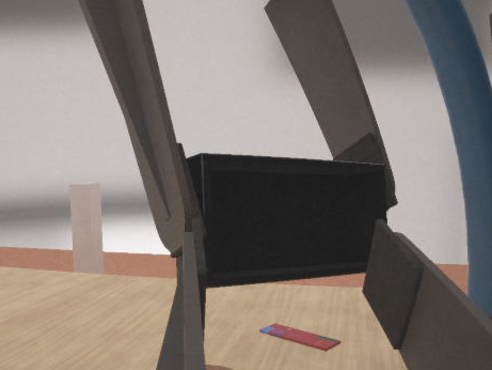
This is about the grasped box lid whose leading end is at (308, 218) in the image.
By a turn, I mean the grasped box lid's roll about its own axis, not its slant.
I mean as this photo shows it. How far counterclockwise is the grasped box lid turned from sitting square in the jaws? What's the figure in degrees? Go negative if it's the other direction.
-6
